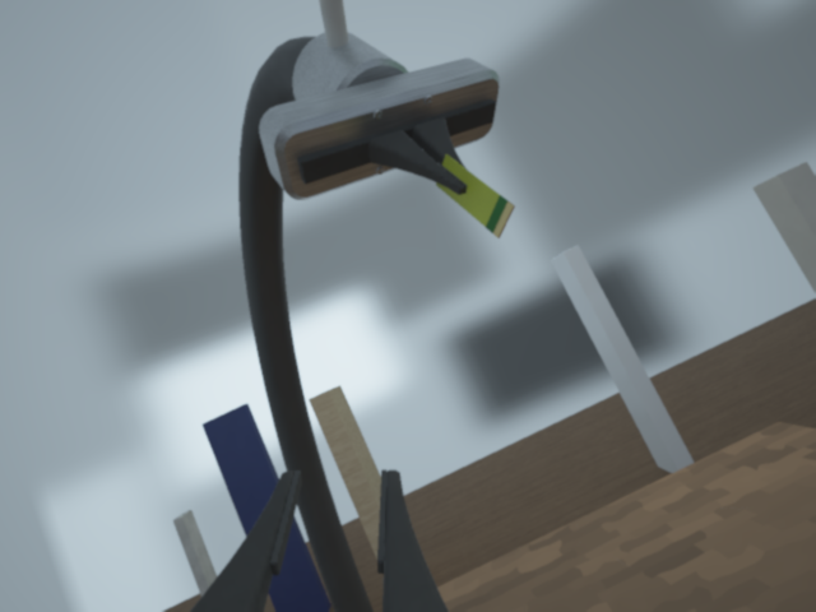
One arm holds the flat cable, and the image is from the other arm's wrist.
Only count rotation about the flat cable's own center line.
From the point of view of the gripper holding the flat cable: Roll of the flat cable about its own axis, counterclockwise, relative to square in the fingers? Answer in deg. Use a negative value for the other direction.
18.6
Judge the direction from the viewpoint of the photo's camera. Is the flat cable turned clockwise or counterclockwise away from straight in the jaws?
Clockwise
